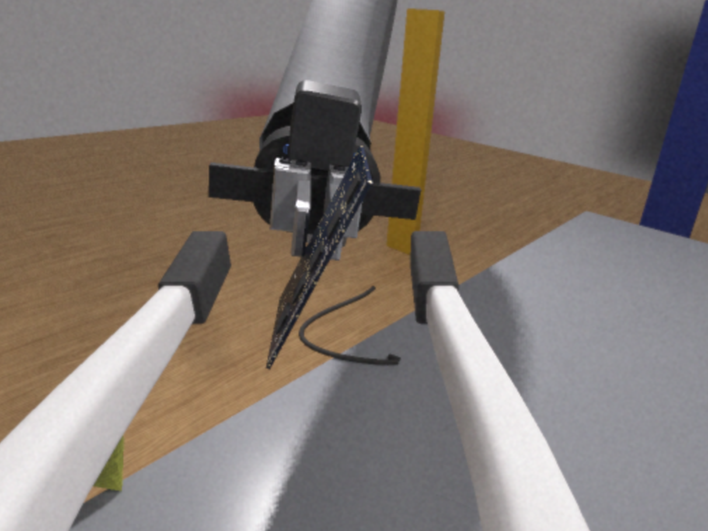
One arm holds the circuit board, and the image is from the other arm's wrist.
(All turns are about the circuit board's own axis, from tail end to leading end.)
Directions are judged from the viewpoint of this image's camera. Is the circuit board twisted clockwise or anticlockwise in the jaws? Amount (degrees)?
20° clockwise

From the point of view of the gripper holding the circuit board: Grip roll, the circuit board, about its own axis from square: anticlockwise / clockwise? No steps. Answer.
anticlockwise
